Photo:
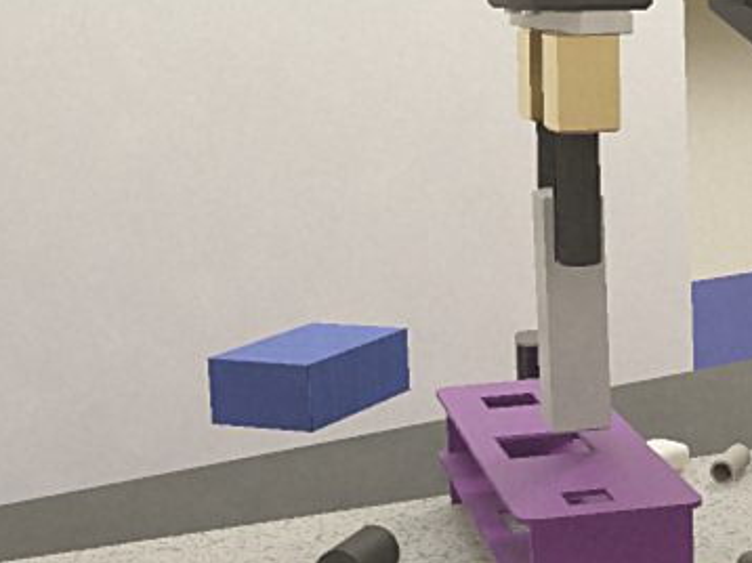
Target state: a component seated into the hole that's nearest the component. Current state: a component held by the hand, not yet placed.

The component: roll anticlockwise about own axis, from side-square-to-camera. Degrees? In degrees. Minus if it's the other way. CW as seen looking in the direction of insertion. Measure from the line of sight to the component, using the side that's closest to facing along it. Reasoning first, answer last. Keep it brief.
Across its tip, its midline runs from (550, 427) to (602, 422)
Square to the camera, that would run from (549, 425) to (602, 423)
So it's rolled about 11° anticlockwise
Answer: 11

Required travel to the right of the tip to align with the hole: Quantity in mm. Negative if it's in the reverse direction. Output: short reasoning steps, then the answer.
Tip at (576, 424), hole at (544, 443)
Gap along the axis ≈ 5.0 mm
Pushed straight in, it lands at (576, 440)
Its miss has a component of 32.0 px to the right
Scale that way ≈ 3.33 px/mm
Offset = 32.0 / 3.33 = 9.6 mm
Answer: -9.6

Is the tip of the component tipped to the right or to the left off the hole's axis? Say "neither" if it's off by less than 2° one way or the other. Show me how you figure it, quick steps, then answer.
Tip at (576, 424)
30 mm back along its center line: (572, 327)
If it were straight, that would be at (572, 326)
The difference has a component of 0.2 px to the left
At about 3.35 px/mm, that's 0.2 / 3.35 = 0.1 mm
Its rear end leans asin(0.1 / 30) = 0° that way
Answer: neither

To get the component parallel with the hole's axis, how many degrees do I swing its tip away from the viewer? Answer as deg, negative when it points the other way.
-2
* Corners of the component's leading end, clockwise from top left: (545, 420), (596, 415), (608, 429), (555, 434)
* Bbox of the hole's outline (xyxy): [496, 430, 595, 458]
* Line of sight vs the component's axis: 74°
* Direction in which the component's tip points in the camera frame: [0.03, 0.98, 0.18]
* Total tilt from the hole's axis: 2°
